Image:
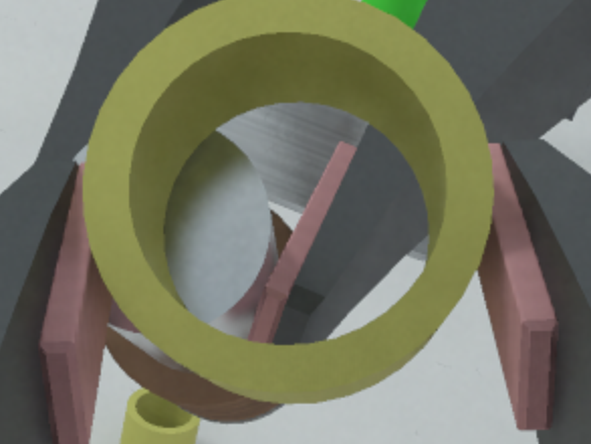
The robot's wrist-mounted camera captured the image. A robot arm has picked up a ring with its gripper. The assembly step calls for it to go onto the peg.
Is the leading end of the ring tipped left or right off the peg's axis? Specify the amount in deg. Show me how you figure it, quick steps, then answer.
Leading end at [295, 231]
10 mm back along its center line: [291, 209]
If it were straight, that would be at [293, 208]
The difference has a component of 2.1 px left
At about 13.55 px/mm, that's 2.1 / 13.55 = 0.2 mm
Its tail end leans asin(0.2 / 10) = 1° that way, so its leading end points right
Answer: 1° right

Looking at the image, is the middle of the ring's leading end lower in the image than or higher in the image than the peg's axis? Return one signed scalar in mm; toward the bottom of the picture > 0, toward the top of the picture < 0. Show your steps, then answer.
Leading end at [295, 231], peg at [159, 223]
Gap along the axis ≈ 0.9 mm
Pushed straight on, it lands at [296, 233]
Its miss has a component of 9.5 px toward the bottom of the picture
Scale that way ≈ 12.12 px/mm
Offset = 9.5 / 12.12 = 0.8 mm
Answer: 0.8

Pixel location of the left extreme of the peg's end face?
[49, 224]

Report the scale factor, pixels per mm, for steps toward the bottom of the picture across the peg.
12.1

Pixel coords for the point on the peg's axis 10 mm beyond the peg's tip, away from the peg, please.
[145, 200]

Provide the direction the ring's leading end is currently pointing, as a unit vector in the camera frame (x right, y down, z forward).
[0.03, 0.19, 0.98]

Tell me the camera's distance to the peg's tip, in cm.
11.7 cm

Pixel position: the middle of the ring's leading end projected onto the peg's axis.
[158, 222]
